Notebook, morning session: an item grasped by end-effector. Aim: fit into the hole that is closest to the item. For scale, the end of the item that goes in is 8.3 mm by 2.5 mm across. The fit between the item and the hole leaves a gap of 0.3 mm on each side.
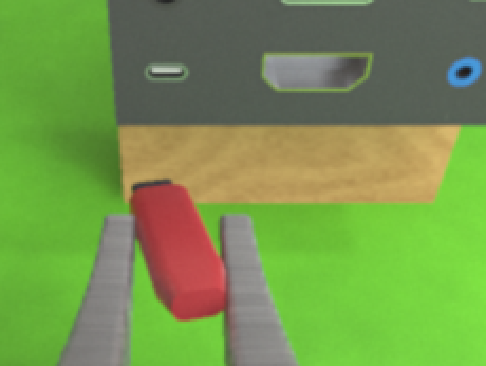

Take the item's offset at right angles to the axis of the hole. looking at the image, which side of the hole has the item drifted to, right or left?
left

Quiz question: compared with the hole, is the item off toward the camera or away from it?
Toward it

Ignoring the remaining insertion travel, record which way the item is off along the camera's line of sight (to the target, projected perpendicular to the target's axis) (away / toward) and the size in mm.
Toward, 0.9 mm

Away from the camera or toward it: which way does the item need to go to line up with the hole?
away

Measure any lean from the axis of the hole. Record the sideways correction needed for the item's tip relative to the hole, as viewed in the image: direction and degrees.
Right, 12°

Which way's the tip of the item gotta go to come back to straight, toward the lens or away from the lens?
Toward

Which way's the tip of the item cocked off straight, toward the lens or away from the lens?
Away

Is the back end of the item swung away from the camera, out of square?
No
